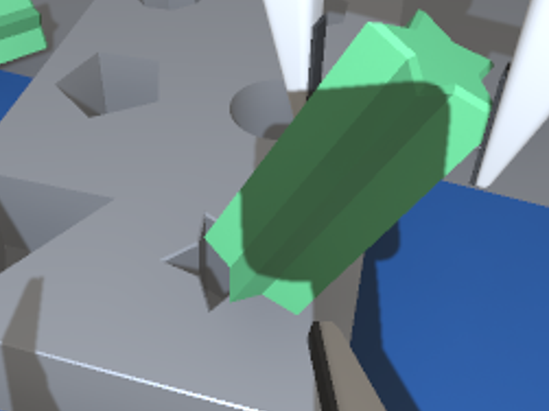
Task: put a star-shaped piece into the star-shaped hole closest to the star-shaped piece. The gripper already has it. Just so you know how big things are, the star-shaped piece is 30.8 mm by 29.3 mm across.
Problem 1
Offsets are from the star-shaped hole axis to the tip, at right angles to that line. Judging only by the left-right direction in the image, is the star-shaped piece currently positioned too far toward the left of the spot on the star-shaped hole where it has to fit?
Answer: No
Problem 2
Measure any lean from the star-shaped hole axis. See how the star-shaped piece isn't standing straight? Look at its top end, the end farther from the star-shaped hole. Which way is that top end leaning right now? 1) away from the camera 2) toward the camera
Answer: 2
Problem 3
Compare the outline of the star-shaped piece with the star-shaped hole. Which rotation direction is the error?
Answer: Clockwise
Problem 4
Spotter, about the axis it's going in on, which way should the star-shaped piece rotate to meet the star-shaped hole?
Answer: Counterclockwise
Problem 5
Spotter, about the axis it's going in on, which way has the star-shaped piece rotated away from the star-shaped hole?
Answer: Clockwise
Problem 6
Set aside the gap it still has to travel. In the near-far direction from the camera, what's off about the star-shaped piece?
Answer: It's too near the camera.
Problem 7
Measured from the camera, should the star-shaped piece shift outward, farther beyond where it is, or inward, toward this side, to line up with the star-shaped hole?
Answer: Outward
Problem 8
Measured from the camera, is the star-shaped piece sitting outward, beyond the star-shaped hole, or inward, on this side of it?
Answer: Inward
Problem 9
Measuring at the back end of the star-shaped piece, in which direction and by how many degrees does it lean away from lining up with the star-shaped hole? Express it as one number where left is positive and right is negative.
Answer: -25°
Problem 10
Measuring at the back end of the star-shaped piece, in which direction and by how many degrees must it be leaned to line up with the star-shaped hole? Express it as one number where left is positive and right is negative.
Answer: +25°
